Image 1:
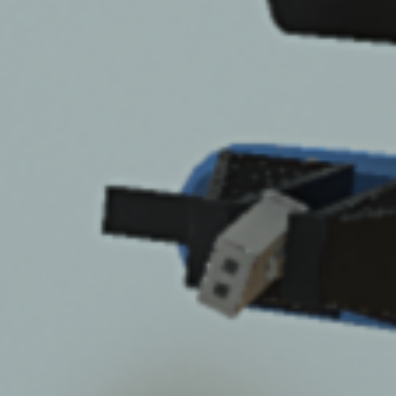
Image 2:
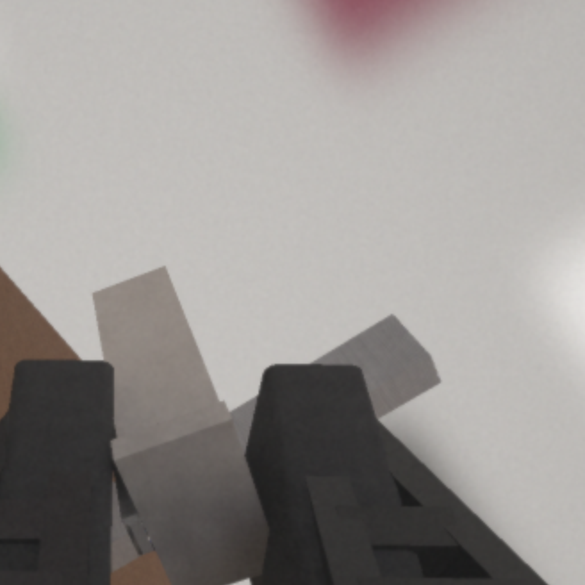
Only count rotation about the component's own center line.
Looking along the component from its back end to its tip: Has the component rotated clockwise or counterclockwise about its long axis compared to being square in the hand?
Counterclockwise
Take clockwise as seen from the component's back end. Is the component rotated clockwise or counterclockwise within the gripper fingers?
Counterclockwise
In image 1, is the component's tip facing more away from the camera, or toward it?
Toward
